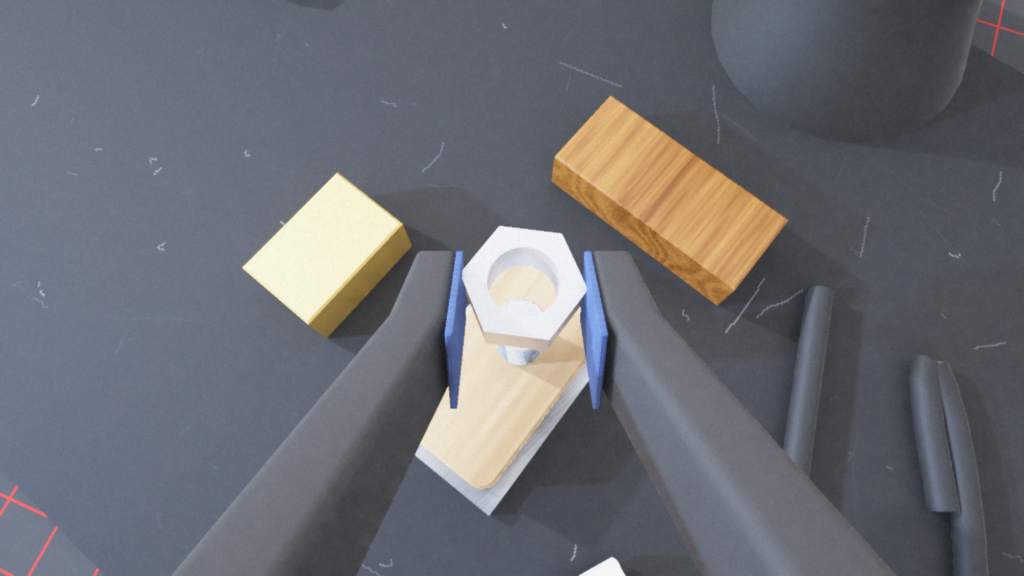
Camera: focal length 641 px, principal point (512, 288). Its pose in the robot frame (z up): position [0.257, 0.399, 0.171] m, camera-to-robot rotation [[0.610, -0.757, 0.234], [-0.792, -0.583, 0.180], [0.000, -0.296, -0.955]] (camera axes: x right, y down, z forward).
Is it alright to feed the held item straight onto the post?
Yes. It's lined up and straight, so guide it straight on.
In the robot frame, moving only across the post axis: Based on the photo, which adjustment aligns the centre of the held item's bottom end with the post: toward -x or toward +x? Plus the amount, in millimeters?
0 mm
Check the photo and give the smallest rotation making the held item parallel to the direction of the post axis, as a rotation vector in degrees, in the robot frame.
[0, 0, 0]
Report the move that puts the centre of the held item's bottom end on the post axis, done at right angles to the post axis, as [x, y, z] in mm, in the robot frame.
[0.0, 0.0, 0.0]
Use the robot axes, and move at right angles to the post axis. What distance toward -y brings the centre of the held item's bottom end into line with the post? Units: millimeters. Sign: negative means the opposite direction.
0
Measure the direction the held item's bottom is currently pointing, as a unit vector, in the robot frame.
[0.01, 0.00, -1.00]
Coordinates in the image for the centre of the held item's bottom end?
(522, 297)
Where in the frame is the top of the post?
(521, 324)
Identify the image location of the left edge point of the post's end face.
(495, 324)
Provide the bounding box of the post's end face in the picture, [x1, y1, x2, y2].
[495, 298, 547, 350]
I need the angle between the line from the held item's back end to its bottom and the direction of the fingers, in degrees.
50
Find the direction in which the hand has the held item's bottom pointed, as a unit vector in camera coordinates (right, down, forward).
[0.00, 0.29, 0.96]
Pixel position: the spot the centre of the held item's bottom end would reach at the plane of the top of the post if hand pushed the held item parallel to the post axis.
(521, 324)
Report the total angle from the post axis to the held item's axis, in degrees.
0
